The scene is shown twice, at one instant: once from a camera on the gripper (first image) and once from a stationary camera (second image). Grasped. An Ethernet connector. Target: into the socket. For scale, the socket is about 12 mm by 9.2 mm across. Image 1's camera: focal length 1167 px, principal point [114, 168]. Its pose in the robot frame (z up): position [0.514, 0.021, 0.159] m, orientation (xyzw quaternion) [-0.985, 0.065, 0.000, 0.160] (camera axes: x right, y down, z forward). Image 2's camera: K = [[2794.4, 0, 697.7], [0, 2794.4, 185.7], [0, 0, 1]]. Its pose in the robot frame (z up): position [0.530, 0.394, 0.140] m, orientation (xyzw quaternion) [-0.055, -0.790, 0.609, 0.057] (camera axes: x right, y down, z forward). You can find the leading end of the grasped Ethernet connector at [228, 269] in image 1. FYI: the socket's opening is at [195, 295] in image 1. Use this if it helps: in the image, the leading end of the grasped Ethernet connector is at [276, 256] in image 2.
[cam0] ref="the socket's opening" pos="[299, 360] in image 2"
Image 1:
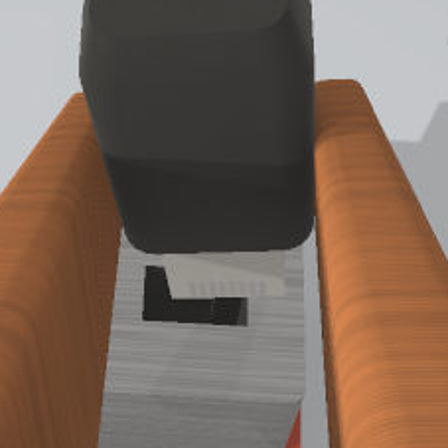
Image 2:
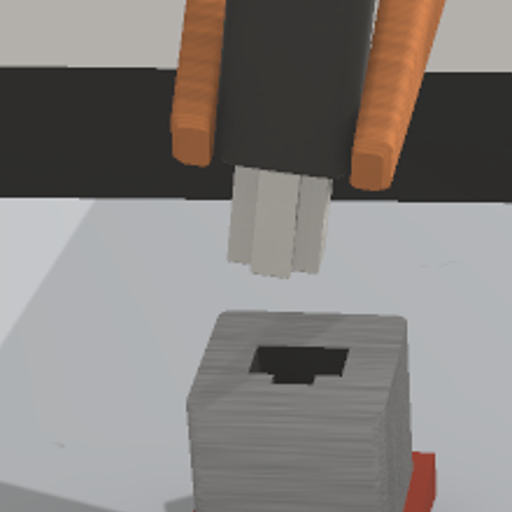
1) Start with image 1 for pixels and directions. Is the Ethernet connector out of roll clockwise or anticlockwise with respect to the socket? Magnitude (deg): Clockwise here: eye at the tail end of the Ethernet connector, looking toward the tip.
Anticlockwise, 1.3°
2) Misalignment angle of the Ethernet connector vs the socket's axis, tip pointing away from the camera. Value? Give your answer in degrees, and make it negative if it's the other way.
1.6
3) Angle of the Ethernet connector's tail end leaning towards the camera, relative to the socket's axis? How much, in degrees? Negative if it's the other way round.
1.6
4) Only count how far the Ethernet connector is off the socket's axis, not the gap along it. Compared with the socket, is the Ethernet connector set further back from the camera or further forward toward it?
Further forward
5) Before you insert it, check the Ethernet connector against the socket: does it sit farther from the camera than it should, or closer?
Closer
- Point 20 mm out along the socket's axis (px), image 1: [206, 210]
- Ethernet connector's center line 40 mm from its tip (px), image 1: [195, 35]
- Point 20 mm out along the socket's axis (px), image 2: [291, 224]
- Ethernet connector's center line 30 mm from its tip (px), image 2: [296, 44]
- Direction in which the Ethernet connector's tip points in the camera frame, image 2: [-0.15, 0.88, 0.45]
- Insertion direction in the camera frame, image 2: [-0.01, 0.89, 0.46]
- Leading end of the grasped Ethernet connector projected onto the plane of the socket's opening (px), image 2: [282, 347]
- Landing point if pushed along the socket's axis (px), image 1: [218, 322]
